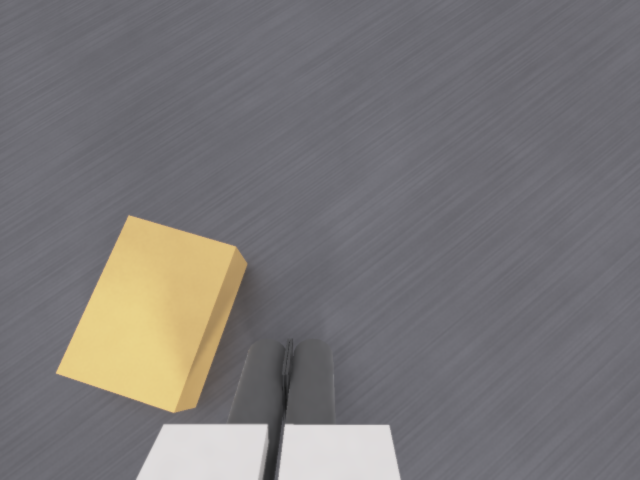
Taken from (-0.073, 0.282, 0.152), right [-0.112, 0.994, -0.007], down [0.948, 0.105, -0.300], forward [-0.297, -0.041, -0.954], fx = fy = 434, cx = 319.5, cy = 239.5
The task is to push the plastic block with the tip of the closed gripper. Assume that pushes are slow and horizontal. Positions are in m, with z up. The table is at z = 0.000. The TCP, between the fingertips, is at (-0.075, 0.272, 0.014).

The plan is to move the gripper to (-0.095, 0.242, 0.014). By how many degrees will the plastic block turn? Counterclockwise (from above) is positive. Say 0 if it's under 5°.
18

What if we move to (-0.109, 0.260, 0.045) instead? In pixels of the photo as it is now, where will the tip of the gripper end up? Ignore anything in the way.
(252, 223)

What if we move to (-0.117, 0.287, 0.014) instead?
(350, 239)

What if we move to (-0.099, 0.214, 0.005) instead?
(135, 272)
